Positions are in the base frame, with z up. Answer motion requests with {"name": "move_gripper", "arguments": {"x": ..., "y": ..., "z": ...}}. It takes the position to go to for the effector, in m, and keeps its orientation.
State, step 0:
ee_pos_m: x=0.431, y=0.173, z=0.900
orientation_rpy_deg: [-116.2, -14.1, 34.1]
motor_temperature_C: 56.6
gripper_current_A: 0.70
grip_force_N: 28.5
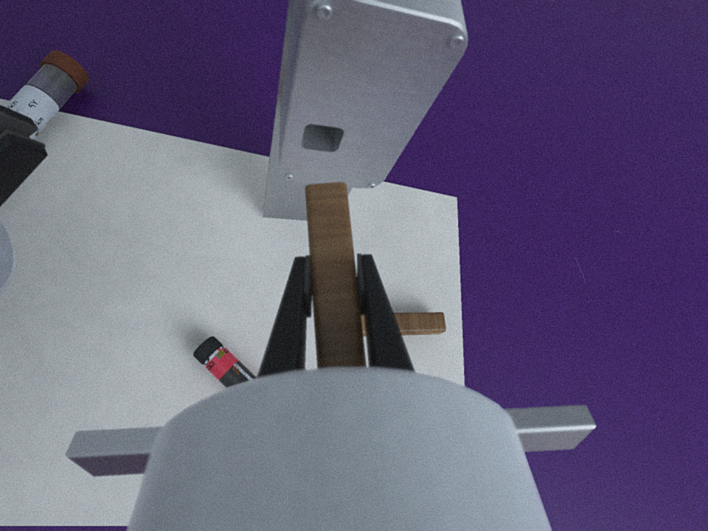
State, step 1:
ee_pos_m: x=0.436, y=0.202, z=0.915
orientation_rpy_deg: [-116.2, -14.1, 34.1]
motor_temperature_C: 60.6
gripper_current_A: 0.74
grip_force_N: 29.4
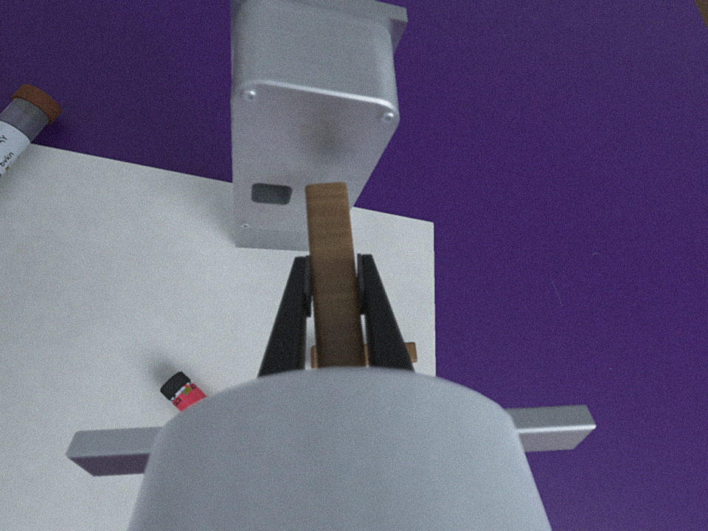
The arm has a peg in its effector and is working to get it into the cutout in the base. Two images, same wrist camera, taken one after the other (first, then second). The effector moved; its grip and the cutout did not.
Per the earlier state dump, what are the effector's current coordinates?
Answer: x=0.436, y=0.202, z=0.915
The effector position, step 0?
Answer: x=0.431, y=0.173, z=0.900
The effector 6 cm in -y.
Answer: {"name": "move_gripper", "arguments": {"x": 0.436, "y": 0.142, "z": 0.915}}
